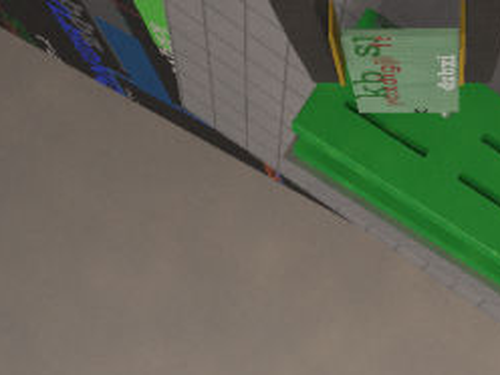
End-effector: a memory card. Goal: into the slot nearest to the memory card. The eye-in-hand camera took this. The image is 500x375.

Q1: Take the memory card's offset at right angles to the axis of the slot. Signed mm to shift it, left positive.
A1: 4.6 mm

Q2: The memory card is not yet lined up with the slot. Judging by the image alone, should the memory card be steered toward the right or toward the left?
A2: Toward the left

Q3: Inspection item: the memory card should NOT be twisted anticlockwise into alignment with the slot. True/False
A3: True

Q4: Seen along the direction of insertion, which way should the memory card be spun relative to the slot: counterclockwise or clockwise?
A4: It should be spun clockwise.

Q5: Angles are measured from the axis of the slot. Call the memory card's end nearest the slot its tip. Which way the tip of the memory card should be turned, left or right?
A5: It should be turned to the left.

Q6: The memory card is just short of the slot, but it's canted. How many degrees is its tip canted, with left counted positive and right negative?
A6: -9°

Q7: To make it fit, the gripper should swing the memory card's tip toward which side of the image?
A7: Left

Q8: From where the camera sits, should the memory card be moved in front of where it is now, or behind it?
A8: behind

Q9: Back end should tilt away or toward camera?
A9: away

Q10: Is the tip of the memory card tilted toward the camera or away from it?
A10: away
